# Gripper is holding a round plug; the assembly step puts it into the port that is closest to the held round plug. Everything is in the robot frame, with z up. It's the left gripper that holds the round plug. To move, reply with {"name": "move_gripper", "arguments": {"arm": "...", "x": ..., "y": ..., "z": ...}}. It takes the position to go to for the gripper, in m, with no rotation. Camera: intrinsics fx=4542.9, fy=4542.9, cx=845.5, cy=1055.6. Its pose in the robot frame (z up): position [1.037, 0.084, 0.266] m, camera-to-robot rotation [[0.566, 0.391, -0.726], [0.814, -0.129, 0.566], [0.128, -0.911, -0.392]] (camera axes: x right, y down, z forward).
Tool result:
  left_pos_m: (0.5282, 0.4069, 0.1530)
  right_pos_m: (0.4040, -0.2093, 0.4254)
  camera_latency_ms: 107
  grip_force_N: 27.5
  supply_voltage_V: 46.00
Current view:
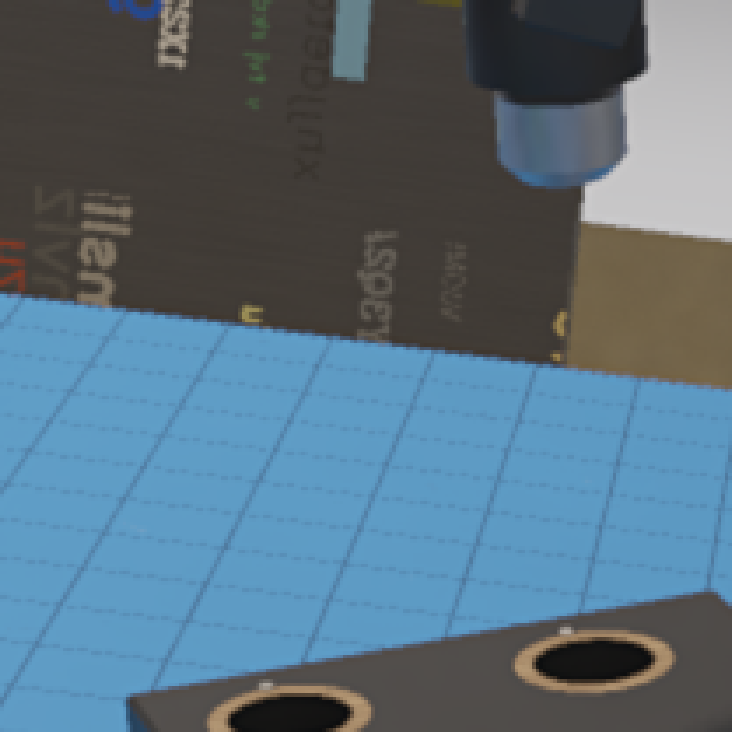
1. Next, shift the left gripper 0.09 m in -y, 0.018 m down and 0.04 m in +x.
{"name": "move_gripper", "arguments": {"arm": "left", "x": 0.5682, "y": 0.3169, "z": 0.1350}}
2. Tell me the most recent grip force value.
27.5 N
